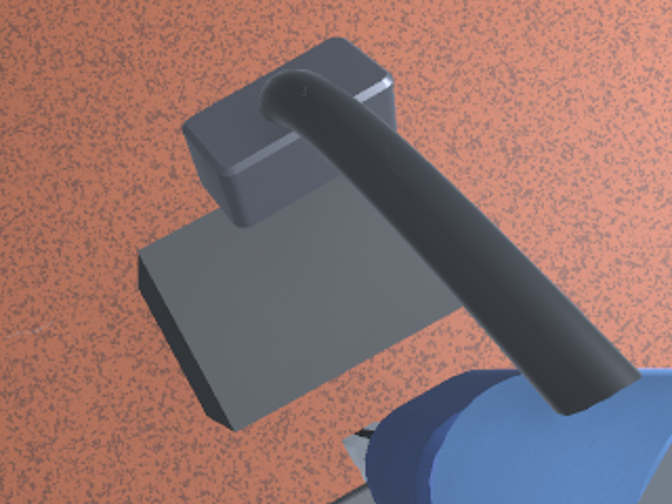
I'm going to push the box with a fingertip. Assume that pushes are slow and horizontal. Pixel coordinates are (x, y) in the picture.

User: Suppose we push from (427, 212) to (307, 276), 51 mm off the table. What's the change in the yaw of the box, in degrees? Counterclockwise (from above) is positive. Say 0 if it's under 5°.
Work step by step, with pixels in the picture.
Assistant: In the picture, it goes mostly left.
The center of mass is at (275, 294).
The push's line passes through the center of mass.
Pushing left, through the center of mass, slides it with almost no turn.
Answer: 0
